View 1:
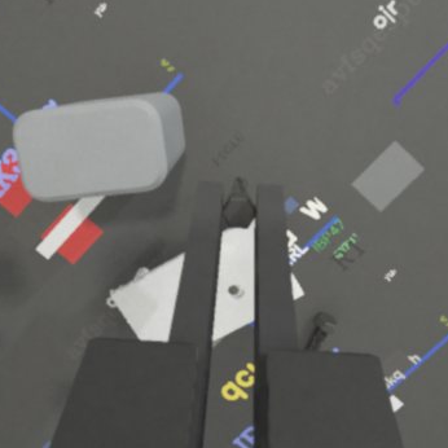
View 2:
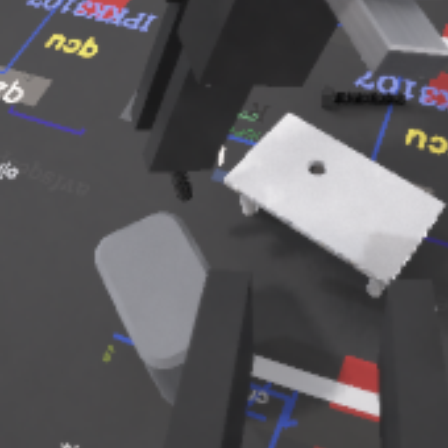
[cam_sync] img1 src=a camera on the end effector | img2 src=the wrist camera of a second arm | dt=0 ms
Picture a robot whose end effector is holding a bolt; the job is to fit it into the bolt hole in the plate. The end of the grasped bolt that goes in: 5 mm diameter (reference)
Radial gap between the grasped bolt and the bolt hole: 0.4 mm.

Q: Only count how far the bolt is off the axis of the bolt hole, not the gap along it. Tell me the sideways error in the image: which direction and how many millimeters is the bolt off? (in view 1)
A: Right, 1.8 mm
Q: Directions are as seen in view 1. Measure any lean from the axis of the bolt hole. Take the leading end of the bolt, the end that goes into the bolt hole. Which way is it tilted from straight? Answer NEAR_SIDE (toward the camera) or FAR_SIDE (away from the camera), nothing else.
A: FAR_SIDE
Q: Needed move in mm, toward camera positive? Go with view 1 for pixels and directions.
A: -43.1 mm
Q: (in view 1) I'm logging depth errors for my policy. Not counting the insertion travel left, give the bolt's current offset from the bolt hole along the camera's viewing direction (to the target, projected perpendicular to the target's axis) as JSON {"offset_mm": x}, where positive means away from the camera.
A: {"offset_mm": -43.1}
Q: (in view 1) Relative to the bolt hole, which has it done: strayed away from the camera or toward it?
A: toward
